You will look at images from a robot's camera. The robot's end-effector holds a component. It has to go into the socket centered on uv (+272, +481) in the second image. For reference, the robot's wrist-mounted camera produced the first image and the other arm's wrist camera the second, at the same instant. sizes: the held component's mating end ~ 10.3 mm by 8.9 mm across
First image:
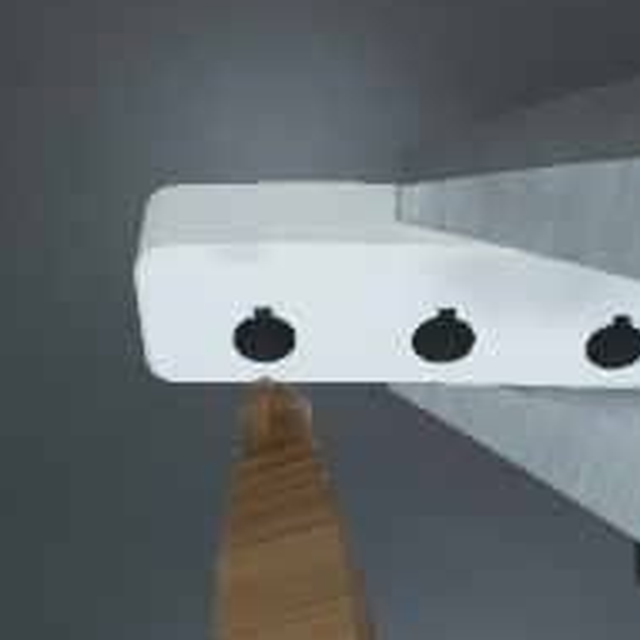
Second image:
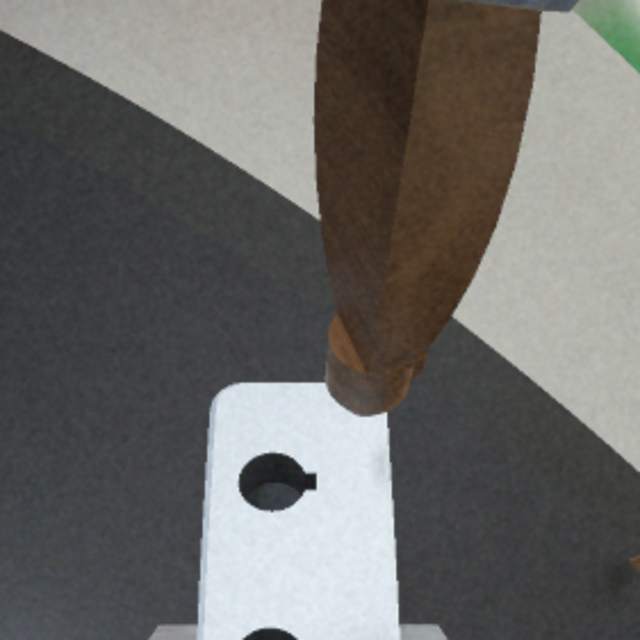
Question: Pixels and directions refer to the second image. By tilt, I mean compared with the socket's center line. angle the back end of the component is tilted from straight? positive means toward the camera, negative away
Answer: +5°
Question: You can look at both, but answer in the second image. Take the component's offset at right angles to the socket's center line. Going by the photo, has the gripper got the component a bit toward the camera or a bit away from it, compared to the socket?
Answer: A bit toward the camera, 1.7 mm.
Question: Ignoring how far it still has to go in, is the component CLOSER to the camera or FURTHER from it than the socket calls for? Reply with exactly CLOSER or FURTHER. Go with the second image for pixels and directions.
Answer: CLOSER
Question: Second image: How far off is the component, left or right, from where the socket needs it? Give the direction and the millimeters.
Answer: 10.8 mm right
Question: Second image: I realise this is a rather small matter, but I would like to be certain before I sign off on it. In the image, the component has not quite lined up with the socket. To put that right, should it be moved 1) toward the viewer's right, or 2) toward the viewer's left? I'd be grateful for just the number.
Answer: 2
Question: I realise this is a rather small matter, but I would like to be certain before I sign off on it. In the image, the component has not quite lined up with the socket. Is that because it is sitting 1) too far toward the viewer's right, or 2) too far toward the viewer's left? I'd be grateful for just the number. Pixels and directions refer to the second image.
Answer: 1
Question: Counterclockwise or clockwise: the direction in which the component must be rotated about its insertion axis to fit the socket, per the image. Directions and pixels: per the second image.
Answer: clockwise
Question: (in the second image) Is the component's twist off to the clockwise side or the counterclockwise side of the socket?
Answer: counterclockwise
